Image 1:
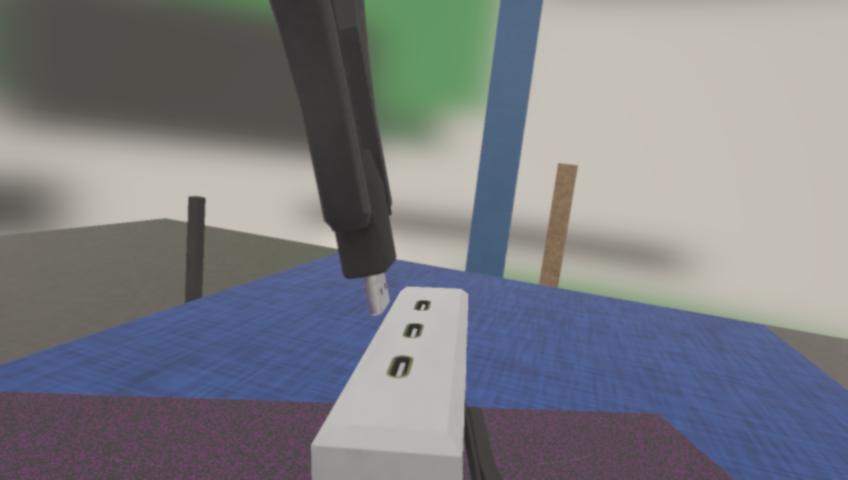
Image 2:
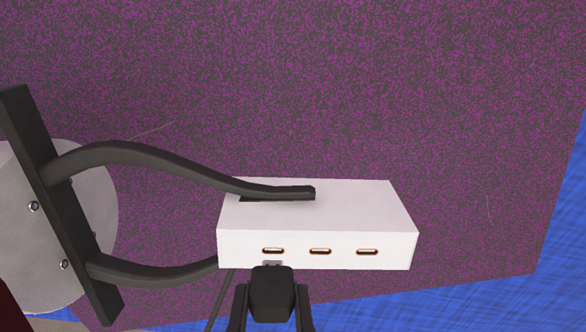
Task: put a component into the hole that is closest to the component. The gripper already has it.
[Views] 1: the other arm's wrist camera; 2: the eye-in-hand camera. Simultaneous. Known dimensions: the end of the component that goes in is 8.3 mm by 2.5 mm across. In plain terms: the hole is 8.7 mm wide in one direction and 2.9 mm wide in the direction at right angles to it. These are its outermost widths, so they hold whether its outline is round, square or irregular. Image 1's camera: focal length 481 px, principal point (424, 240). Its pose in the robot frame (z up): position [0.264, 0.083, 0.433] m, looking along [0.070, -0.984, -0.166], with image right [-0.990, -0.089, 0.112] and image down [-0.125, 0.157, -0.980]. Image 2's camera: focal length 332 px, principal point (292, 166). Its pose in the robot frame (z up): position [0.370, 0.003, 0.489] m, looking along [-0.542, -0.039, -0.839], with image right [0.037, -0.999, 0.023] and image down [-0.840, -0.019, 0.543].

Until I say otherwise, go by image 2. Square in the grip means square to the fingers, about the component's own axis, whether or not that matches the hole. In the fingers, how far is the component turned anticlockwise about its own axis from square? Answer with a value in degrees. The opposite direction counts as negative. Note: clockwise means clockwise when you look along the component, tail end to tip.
0.0
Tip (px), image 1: (379, 308)
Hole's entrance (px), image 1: (400, 366)
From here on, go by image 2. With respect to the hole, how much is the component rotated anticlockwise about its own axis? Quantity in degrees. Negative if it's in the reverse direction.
0.0
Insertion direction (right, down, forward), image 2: [-0.03, -0.46, 0.89]
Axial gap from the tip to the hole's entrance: 10 mm
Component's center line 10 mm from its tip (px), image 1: (368, 251)
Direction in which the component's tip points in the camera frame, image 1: [0.17, 0.98, 0.13]
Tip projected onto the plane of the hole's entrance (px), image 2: (273, 243)
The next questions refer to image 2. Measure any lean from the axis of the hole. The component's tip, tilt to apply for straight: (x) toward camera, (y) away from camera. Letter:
x
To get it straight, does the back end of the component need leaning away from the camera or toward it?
Away from the camera
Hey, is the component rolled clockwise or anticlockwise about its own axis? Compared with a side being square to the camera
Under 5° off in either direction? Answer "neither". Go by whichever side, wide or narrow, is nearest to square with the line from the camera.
neither
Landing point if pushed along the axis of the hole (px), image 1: (379, 365)
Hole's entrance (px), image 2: (273, 250)
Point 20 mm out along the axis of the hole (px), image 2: (271, 291)
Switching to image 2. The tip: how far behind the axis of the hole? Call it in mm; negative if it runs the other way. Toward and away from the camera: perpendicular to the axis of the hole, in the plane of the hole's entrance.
-4
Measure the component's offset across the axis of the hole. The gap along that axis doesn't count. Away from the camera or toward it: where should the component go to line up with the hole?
Away from it
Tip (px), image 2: (272, 262)
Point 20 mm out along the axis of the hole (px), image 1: (401, 253)
